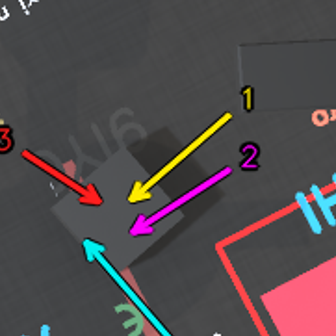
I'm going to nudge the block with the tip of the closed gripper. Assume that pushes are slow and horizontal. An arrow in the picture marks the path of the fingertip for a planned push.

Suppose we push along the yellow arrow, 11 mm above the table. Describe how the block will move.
It slides along with almost no turn.
